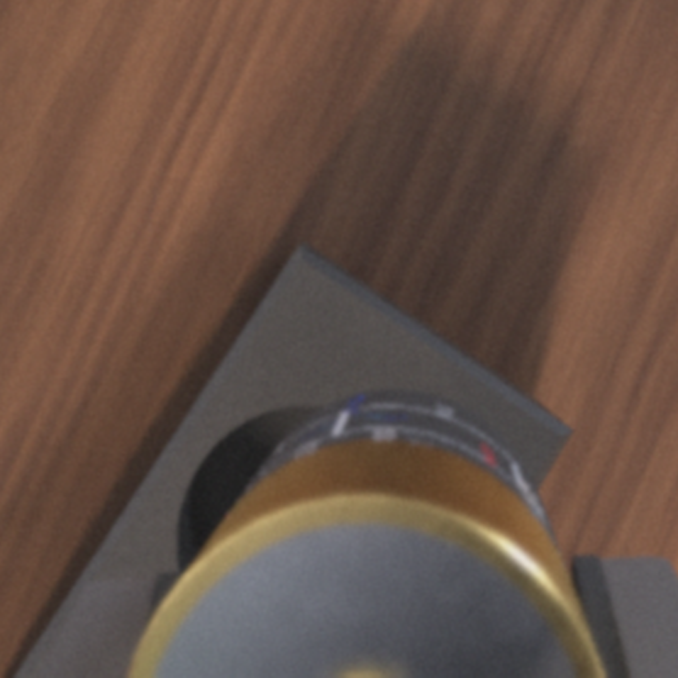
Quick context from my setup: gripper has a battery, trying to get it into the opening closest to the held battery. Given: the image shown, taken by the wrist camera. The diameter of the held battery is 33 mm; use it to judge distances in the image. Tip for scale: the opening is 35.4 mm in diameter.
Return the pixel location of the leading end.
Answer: (395, 548)

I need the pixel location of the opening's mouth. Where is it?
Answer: (304, 538)

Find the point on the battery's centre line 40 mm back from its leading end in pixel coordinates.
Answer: (378, 665)

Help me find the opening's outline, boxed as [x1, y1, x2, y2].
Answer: [176, 405, 431, 675]

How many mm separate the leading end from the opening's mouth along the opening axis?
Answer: Can't tell exactly from nearly end-on: about 39 to 61 mm. A side view would help.

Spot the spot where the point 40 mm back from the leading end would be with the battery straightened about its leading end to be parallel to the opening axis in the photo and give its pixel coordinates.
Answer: (419, 664)

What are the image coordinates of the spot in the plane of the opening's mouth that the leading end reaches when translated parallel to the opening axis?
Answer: (378, 470)

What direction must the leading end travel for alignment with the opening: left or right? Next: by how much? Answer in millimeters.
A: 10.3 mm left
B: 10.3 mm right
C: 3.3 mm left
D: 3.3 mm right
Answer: A

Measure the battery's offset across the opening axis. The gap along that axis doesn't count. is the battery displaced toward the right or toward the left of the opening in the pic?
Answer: toward the right

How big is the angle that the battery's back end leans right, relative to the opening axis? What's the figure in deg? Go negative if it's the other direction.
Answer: -5

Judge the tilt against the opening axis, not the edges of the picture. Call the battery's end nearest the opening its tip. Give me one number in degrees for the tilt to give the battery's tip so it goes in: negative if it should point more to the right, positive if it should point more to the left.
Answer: +5°

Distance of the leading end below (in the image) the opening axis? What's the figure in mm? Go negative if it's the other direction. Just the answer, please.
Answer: -8.9
